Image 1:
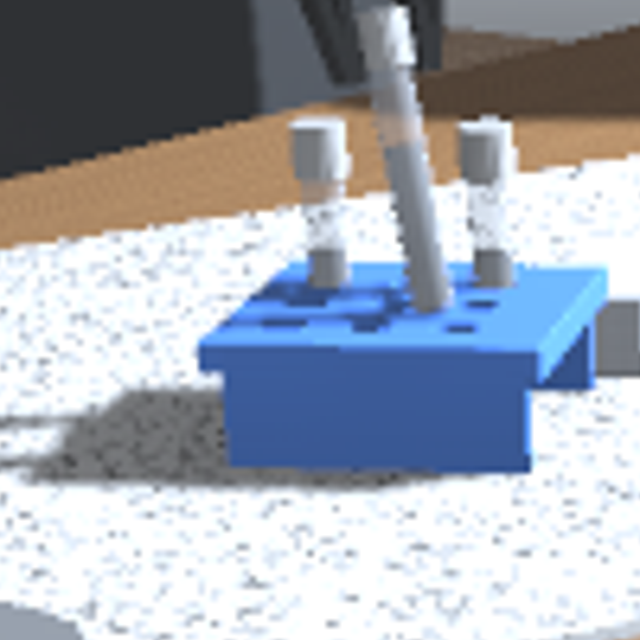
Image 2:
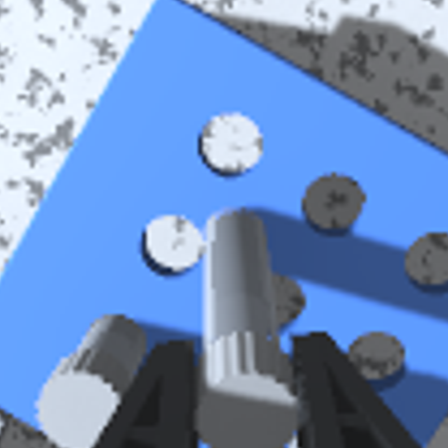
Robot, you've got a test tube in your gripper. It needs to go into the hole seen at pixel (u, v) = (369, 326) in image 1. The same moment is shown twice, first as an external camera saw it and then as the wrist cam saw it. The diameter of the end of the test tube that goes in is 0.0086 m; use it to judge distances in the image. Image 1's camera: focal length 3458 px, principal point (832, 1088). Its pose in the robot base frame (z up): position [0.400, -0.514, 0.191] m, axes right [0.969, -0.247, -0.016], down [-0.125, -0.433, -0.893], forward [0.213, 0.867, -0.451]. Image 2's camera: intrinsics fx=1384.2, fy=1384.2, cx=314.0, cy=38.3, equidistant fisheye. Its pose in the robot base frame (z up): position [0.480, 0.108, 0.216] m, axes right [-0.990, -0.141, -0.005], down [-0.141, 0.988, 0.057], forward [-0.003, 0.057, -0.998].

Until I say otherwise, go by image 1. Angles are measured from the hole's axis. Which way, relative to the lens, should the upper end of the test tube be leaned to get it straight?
Toward the lens
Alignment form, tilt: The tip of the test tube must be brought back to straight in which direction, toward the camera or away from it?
The tip must be brought back 8° away from the camera.
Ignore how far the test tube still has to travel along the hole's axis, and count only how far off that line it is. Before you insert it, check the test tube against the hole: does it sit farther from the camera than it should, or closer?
Farther
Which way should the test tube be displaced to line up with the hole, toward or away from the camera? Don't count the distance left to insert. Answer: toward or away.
toward
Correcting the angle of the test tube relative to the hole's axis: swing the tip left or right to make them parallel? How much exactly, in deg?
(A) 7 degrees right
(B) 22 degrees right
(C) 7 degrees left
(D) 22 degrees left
C
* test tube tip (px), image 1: (433, 309)
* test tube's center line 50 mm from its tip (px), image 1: (383, 41)
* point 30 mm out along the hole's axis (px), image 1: (356, 166)
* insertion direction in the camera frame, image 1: [0.02, 0.89, 0.45]
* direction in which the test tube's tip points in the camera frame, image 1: [0.15, 0.93, 0.34]
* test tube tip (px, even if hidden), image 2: (234, 232)
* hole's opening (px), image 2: (334, 205)
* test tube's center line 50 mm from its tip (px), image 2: (245, 394)
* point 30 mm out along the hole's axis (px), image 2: (336, 249)
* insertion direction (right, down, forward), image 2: [0.00, -0.06, 1.00]
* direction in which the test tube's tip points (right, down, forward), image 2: [-0.08, -0.21, 0.97]
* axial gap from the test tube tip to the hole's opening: 0.8 mm
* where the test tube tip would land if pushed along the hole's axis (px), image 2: (235, 231)
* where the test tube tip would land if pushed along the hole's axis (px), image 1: (434, 313)
